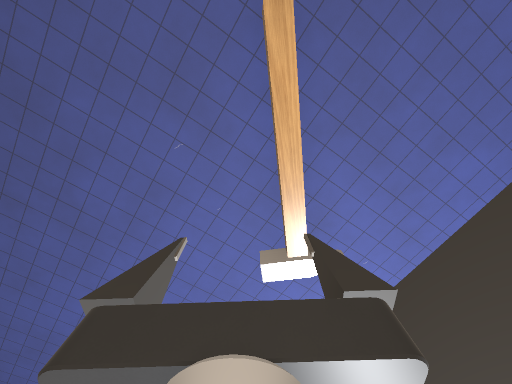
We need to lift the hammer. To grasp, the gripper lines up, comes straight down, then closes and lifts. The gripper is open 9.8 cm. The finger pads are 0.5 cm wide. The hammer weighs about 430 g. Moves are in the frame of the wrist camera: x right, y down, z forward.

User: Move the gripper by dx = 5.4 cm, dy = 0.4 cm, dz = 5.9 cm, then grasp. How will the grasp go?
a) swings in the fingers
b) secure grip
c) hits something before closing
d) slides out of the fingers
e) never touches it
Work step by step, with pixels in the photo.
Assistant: Open fingertips: (252, 231) and (340, 228)
Their height above the table: 0.9 cm
Way in: clear.
The fingers overlap it by 1.0 cm from their tips.
Width at the pads: 2.2 cm
Once gripped, the pads press on it about 5° from head-on.
Weight: about 430 g
Center of mass: (293, 249), 2.3 cm horizontally from the middle of where it's gripped
The pads can hold that.
Answer: b

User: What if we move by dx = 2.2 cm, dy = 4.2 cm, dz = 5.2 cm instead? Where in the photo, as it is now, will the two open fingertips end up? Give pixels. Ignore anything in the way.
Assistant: (222, 267) and (313, 264)

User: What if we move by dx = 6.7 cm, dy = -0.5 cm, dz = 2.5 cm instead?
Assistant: (265, 227) and (368, 224)

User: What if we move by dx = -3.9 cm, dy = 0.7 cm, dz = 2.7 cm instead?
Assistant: (155, 240) and (256, 237)

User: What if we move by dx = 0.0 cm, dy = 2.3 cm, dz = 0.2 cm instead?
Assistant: (187, 265) and (303, 261)

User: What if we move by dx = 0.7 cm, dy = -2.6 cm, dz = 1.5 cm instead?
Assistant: (200, 206) and (307, 203)

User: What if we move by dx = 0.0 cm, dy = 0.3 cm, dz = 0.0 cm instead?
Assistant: (187, 243) and (303, 239)

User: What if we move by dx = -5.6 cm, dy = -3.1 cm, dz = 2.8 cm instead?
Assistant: (139, 200) and (239, 197)
